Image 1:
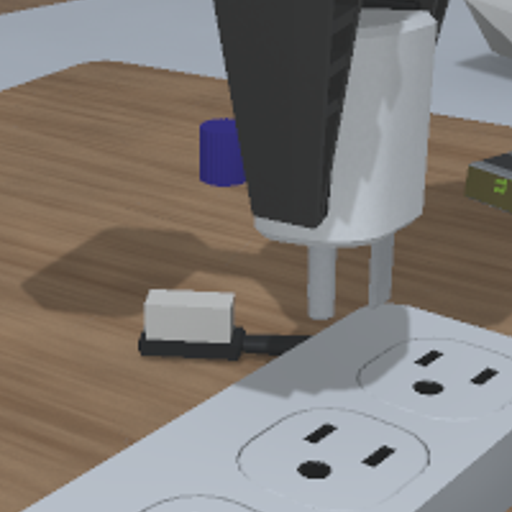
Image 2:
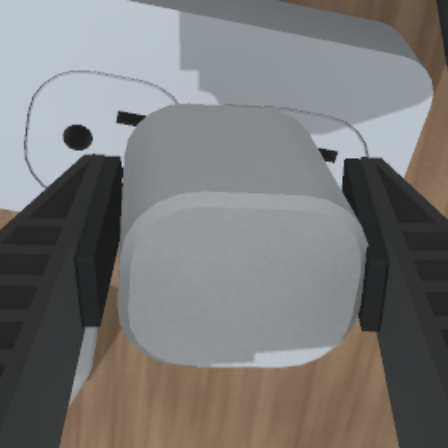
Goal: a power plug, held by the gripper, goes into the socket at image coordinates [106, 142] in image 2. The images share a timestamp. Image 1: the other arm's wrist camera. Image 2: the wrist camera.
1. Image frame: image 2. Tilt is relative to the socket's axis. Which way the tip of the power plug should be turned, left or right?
It should be turned to the right.
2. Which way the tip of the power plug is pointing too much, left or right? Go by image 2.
It points too much to the left.
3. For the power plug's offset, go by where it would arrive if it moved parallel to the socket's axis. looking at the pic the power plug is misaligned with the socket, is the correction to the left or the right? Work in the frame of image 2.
to the left
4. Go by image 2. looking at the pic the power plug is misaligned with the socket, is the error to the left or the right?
to the right
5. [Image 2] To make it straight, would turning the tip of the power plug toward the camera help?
Yes
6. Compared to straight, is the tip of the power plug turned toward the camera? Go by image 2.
No
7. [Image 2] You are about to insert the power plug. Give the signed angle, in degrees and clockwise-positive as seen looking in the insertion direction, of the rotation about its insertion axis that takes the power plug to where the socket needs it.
+6°
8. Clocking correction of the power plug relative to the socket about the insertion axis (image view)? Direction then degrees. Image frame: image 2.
CW 6 deg
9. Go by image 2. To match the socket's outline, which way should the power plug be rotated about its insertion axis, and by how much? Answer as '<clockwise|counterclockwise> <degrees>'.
clockwise 6
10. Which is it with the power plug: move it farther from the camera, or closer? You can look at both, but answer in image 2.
Move it farther from the camera, 12.7 mm.
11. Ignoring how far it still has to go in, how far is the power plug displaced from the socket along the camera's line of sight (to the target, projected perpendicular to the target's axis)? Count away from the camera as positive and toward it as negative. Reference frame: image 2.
-12.7 mm
